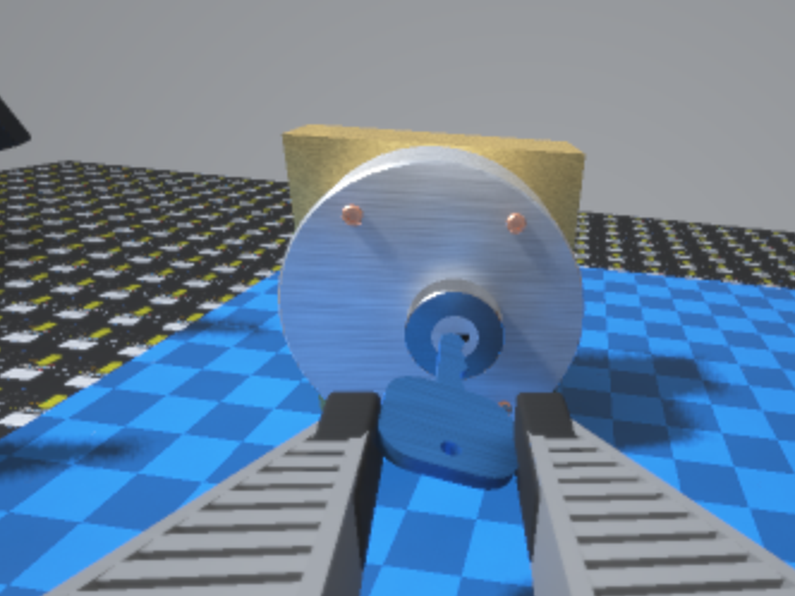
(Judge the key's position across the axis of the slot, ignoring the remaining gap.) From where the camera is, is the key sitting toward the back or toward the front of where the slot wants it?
front

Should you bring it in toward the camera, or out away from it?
Out away from it

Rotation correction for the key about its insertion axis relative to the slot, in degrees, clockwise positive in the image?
-19

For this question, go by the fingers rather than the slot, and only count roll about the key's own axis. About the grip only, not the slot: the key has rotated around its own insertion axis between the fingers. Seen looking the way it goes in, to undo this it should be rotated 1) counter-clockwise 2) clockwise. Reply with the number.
1

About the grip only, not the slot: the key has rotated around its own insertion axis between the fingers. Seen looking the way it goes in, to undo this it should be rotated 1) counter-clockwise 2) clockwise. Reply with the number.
1

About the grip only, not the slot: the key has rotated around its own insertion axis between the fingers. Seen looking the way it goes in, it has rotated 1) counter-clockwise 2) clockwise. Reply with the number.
2
